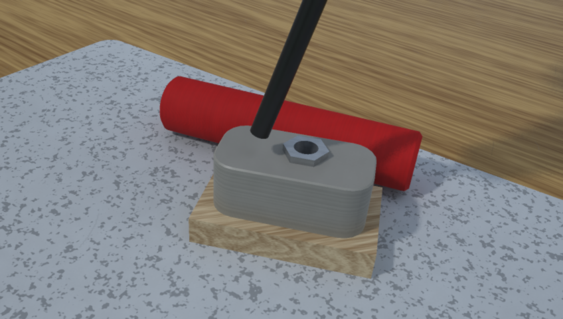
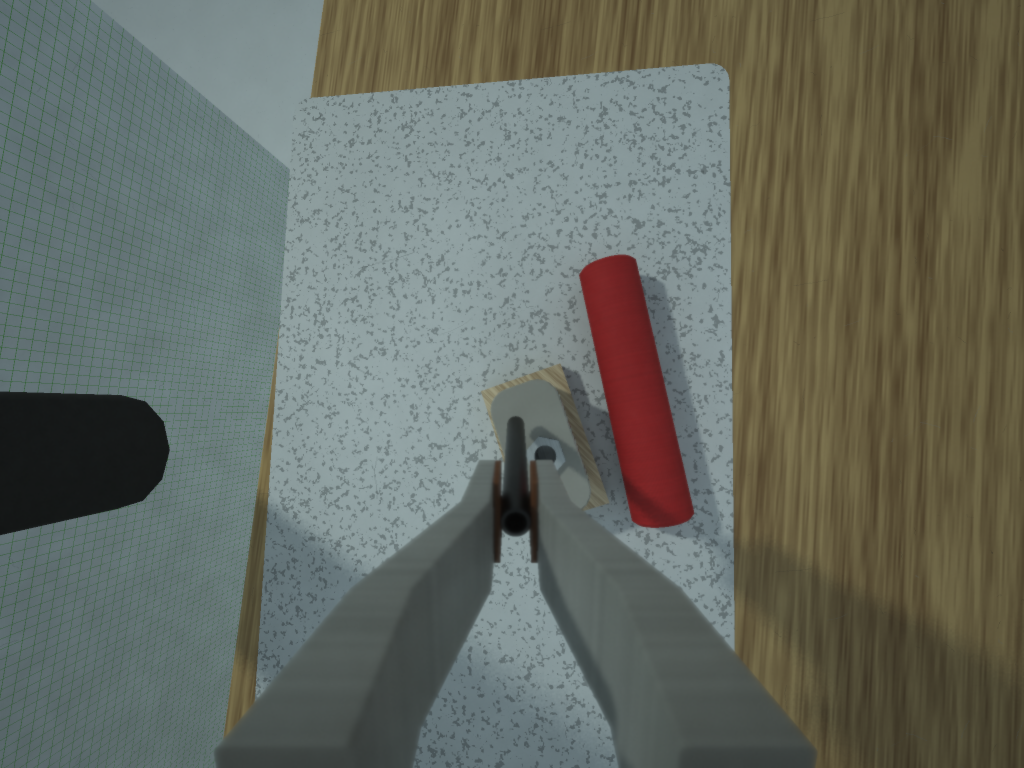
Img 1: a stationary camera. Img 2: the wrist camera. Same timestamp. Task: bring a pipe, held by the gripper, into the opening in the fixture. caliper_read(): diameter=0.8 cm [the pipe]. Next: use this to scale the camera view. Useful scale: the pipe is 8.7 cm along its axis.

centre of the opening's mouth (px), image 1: (306,147)
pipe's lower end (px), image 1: (259,132)
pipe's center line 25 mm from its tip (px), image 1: (281,79)
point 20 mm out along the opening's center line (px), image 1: (311,104)
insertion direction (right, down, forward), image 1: [-0.07, 0.83, 0.56]
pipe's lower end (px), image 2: (515,424)
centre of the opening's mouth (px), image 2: (545,456)
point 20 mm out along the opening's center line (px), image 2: (542,461)
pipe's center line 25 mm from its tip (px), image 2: (515,442)
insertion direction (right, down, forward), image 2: [0.14, 0.07, 0.99]
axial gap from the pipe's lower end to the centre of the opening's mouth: 7.8 mm
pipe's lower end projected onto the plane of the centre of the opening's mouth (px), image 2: (517,424)
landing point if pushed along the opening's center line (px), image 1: (258,149)
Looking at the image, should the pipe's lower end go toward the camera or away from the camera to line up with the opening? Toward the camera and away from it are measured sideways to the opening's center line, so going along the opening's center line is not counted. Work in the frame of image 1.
away
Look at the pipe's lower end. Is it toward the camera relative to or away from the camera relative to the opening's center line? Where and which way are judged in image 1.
toward
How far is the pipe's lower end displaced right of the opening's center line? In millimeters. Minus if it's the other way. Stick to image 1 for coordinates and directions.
-19.4
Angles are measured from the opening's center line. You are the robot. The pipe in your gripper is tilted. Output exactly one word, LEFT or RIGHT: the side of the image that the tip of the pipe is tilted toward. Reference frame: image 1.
LEFT
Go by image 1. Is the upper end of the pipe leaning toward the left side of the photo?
No
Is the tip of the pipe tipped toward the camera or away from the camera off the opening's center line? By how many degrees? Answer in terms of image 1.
0°
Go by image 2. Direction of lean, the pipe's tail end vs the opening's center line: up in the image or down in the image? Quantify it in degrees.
15° down
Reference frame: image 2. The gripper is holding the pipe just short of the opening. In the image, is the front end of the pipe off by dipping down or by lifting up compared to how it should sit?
up
